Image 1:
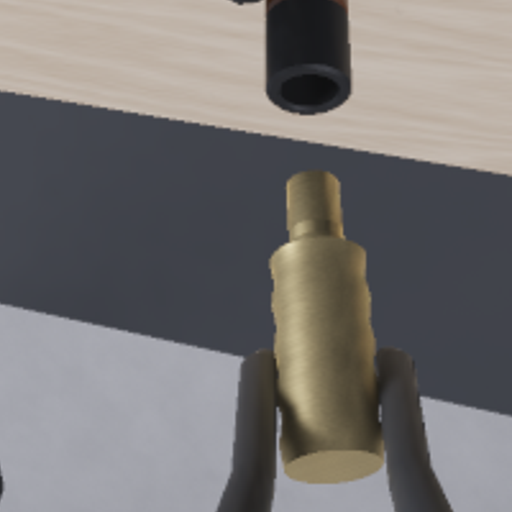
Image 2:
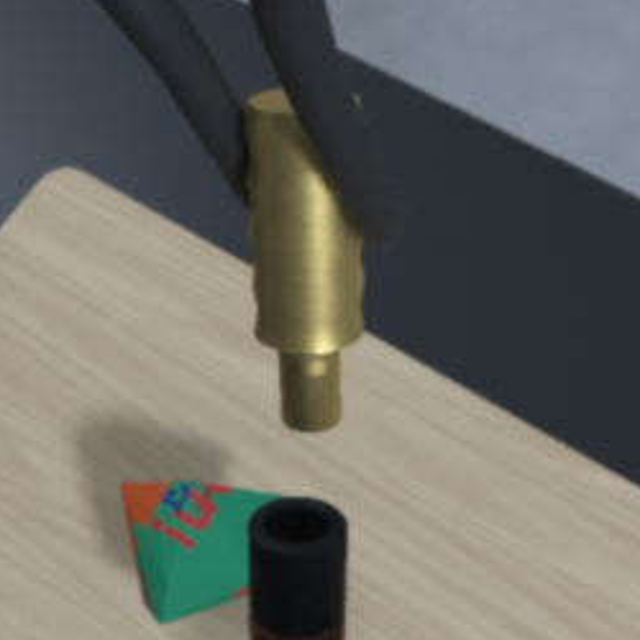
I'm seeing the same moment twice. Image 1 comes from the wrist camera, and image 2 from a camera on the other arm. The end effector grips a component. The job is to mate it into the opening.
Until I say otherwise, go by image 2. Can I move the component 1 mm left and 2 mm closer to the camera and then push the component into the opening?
Yes. It's already straight, so go ahead.
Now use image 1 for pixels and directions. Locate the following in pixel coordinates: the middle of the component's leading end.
(312, 183)
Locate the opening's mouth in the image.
(309, 92)
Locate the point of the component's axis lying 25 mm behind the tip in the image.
(330, 421)
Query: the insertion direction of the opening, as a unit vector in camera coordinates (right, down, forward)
[-0.03, -0.78, 0.63]
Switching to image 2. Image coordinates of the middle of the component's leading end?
(311, 419)
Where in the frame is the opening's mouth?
(298, 521)
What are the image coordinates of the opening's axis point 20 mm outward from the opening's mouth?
(299, 328)
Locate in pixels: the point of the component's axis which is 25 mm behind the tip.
(304, 150)
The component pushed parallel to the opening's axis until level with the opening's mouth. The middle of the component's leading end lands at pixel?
(309, 512)
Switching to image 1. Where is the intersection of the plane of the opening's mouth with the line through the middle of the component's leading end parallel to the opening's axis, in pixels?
(310, 102)
